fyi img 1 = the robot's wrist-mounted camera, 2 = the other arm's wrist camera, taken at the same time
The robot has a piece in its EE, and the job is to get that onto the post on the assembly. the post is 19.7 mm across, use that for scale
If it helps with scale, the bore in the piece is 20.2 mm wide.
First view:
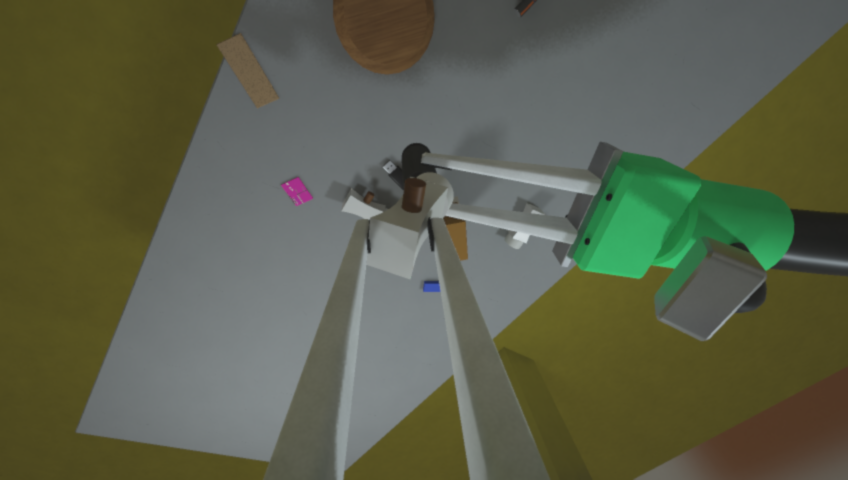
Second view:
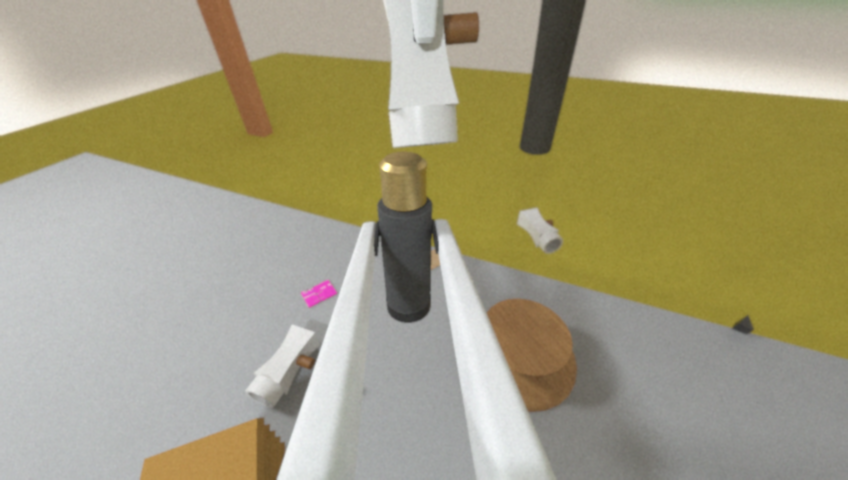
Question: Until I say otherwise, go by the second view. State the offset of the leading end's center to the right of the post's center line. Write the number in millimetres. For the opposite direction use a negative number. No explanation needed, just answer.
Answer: 9.1

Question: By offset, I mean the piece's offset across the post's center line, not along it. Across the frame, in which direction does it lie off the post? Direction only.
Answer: right

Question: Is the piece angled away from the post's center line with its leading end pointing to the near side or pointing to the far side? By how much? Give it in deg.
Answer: near side, 21°

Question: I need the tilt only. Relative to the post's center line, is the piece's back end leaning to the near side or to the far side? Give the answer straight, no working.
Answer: far side

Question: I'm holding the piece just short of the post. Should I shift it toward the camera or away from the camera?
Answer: I should shift it away from the camera.

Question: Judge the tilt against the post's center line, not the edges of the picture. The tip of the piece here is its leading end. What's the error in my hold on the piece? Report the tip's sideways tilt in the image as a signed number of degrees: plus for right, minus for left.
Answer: 4°

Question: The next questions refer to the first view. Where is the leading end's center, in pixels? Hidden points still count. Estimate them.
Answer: x=432, y=193

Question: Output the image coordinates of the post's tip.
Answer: x=424, y=202

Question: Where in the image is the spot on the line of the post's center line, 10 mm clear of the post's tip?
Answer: x=425, y=209

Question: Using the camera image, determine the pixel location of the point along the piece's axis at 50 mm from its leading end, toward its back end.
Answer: x=401, y=235

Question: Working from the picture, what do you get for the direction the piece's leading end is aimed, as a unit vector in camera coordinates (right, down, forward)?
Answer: [0.30, -0.50, 0.81]

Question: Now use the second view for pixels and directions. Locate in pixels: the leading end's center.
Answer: x=425, y=144

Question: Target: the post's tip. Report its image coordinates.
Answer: x=403, y=158

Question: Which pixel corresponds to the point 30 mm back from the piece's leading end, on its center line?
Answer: x=418, y=60

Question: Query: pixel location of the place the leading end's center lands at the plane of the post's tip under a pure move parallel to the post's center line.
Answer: x=425, y=160

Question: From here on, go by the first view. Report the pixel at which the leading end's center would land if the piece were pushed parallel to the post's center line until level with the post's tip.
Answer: x=431, y=189
